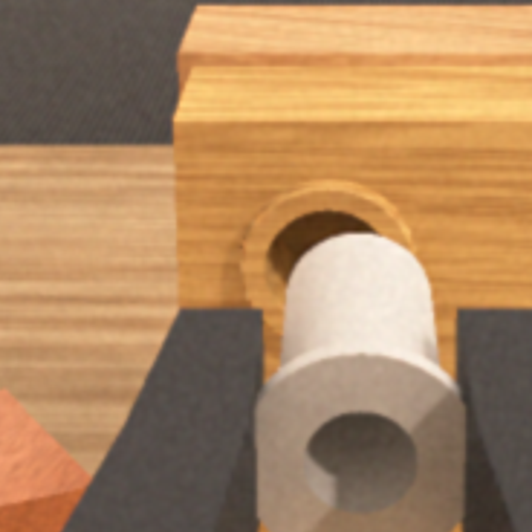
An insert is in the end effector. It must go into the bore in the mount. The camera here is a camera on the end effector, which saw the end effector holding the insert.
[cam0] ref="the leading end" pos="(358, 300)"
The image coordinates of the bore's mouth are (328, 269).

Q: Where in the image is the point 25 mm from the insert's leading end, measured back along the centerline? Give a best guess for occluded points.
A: (360, 435)
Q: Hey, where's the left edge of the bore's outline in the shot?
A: (264, 269)
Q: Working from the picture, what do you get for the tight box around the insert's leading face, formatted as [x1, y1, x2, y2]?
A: [286, 234, 430, 365]
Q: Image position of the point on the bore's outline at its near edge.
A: (328, 210)
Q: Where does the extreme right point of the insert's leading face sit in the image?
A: (430, 301)
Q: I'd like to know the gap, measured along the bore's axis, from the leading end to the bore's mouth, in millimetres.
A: 26.2 mm
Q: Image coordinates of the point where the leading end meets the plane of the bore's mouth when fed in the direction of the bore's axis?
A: (356, 202)
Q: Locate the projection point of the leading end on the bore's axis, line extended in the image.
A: (324, 378)
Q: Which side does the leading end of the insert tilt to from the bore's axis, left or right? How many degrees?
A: 0°
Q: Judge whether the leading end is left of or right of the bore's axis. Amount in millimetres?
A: Right, 3.4 mm
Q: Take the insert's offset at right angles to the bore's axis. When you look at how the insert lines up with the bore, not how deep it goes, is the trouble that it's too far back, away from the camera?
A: No
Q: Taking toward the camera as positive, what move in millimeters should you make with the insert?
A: -8.8 mm
